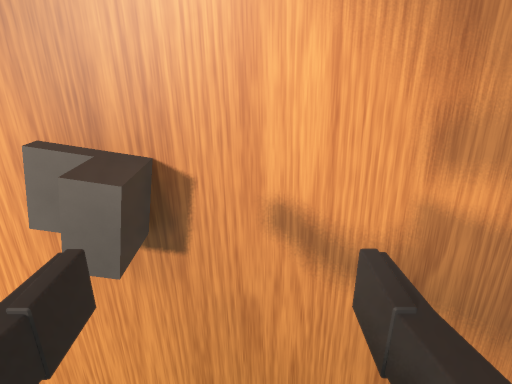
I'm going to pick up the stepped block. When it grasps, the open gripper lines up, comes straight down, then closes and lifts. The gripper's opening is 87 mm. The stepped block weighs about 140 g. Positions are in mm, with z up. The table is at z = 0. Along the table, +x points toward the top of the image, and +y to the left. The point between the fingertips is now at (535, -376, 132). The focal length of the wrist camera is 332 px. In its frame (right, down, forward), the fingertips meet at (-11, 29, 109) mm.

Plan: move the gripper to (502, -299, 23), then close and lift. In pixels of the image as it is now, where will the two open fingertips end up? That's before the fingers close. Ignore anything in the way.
(58, 222) and (188, 222)

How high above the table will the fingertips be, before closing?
23 mm

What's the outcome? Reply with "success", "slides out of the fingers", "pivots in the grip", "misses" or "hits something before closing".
success
